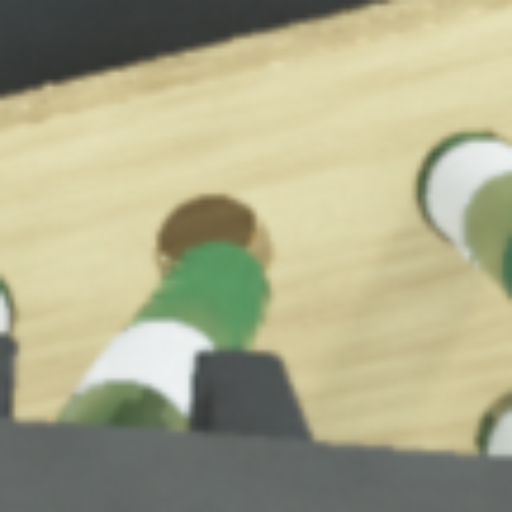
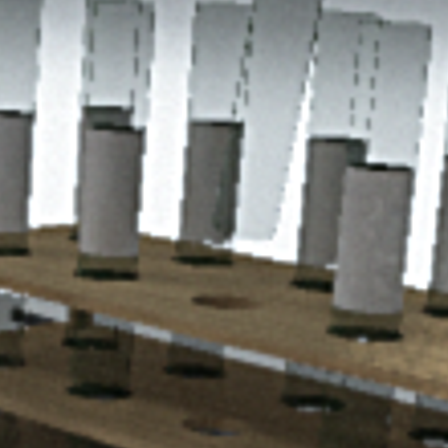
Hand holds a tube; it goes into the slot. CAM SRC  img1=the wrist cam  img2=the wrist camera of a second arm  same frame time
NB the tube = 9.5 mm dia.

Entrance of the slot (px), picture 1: (213, 251)
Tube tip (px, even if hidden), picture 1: (218, 292)
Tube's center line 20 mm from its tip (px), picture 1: (192, 335)
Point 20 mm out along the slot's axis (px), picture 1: (224, 288)
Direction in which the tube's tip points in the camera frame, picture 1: [0.25, -0.14, 0.96]
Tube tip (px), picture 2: (243, 232)
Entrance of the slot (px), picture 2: (227, 302)
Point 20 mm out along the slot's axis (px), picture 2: (238, 170)
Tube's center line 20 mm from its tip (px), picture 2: (268, 102)
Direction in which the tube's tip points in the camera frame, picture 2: [-0.12, 0.92, 0.36]
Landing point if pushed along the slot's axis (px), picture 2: (237, 301)
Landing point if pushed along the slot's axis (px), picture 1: (212, 272)

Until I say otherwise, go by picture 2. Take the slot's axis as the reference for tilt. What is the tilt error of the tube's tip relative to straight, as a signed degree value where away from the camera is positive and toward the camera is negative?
+7°

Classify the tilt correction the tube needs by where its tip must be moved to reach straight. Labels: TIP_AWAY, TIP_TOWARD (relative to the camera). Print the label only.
TIP_TOWARD

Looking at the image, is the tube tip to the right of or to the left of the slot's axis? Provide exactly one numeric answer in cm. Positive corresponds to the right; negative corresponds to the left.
0.15

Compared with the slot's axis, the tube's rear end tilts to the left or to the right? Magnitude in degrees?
6° right

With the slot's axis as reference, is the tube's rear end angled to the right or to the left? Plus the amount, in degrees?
6° right
